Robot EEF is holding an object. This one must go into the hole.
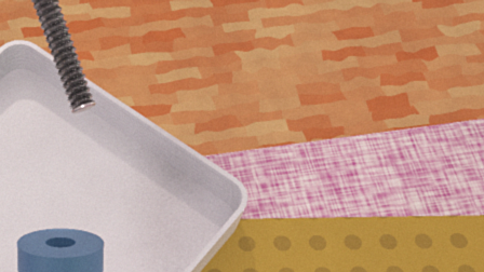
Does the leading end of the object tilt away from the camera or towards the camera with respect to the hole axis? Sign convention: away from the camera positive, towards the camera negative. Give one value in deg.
-19
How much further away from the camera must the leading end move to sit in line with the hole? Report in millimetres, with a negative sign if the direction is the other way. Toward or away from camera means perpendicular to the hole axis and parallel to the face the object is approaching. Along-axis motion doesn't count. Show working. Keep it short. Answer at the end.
Leading end at (84, 109), hole at (60, 242)
Gap along the axis ≈ 16.5 mm
Pushed straight in, it lands at (82, 247)
Its miss has a component of 4.7 px towards the camera
Scale that way ≈ 2.79 px/mm
Offset = 4.7 / 2.79 = 1.7 mm
Answer: 1.7
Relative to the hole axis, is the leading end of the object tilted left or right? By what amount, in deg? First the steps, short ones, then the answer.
Leading end at (84, 109)
10 mm back along its center line: (53, 24)
If it were straight, that would be at (85, 15)
The difference has a component of 31.8 px left
At about 9.11 px/mm, that's 31.8 / 9.11 = 3.5 mm
Its tail end leans asin(3.5 / 10) = 20° that way, so its leading end points right
Answer: 20° right
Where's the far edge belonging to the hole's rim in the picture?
(60, 237)
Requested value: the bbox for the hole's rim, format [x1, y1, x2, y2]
[45, 237, 75, 247]
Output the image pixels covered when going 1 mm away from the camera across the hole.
2.7
